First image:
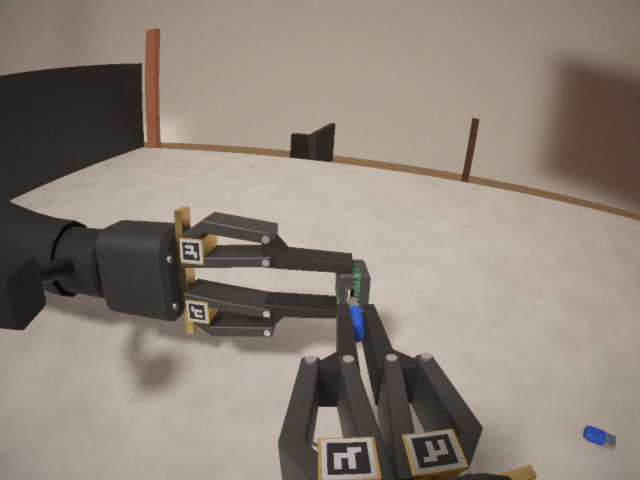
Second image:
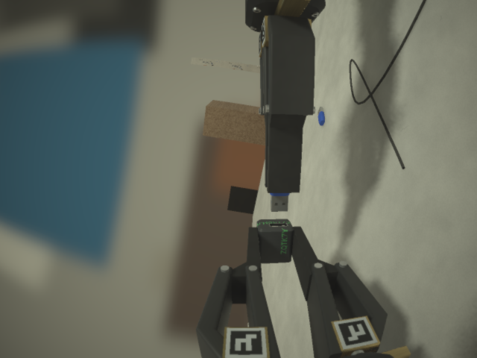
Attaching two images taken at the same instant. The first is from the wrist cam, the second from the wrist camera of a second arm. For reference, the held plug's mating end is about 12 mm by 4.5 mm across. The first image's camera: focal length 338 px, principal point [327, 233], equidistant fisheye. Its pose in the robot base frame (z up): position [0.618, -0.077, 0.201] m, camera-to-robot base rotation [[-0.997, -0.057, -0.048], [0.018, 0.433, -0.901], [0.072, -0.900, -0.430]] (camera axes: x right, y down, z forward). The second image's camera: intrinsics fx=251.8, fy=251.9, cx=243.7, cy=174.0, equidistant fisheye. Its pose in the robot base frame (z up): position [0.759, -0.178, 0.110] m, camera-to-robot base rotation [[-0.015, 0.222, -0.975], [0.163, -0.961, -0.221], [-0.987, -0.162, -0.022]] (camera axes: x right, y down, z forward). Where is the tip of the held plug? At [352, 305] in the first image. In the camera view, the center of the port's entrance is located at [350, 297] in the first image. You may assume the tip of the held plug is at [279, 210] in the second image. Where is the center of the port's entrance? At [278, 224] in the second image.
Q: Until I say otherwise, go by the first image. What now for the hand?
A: It's lined up and straight, so push it straight in.
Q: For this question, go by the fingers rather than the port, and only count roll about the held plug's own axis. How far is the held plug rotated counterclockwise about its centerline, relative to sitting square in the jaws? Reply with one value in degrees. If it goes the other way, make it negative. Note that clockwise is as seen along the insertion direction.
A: 0.0
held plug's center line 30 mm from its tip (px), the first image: [357, 332]
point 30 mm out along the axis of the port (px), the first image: [355, 321]
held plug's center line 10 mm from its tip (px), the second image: [279, 197]
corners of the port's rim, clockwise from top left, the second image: [269, 223], [286, 223], [287, 225], [270, 226]
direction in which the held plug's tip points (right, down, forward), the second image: [0.00, 0.98, 0.22]
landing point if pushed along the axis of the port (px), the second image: [278, 224]
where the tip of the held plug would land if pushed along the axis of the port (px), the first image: [350, 297]
